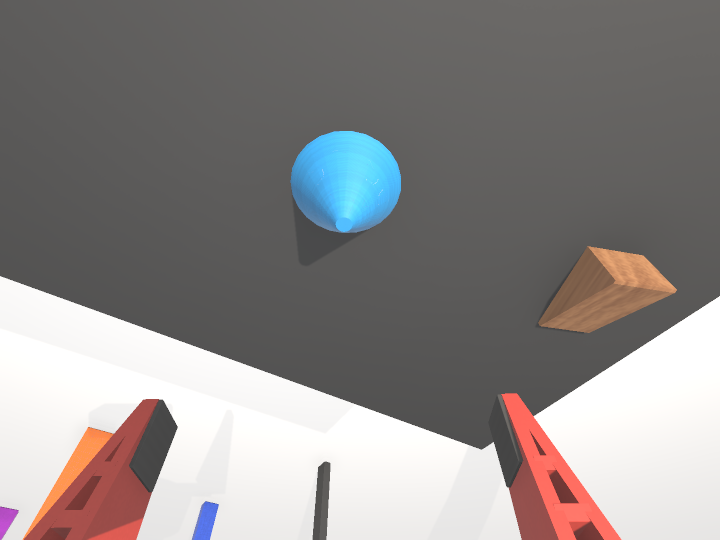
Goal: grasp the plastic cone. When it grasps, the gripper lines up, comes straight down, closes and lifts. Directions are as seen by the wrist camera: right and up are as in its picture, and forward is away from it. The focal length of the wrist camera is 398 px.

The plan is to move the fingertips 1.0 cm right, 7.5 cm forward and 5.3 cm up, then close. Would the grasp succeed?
No

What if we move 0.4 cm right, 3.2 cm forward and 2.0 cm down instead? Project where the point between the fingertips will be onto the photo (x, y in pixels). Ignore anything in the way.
(347, 433)

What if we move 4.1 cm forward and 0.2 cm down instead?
(338, 378)

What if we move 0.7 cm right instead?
(357, 410)

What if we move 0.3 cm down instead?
(331, 420)

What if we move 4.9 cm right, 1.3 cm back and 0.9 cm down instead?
(522, 465)

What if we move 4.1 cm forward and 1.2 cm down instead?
(338, 404)

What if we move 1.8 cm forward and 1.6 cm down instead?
(335, 439)

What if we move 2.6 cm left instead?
(239, 410)
